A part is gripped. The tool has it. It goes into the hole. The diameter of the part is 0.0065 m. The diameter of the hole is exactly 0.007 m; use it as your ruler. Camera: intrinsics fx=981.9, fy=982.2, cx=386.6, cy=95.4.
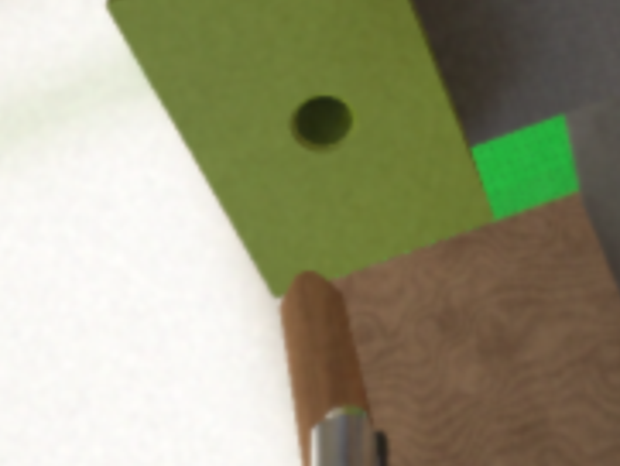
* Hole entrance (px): (324, 123)
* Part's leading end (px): (307, 282)
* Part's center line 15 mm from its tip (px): (327, 387)
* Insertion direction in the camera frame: [-0.11, -0.49, 0.86]
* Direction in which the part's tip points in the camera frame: [-0.19, -0.45, 0.87]
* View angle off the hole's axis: 31°
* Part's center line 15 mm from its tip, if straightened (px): (313, 393)
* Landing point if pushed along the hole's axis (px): (301, 158)

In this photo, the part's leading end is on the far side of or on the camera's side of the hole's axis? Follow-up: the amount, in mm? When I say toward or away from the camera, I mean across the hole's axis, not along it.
Far side, 5 mm

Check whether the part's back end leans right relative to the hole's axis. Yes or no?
Yes

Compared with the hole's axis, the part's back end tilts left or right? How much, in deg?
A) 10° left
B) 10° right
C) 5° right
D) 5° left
C

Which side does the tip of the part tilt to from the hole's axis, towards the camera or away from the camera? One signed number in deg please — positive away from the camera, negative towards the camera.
2
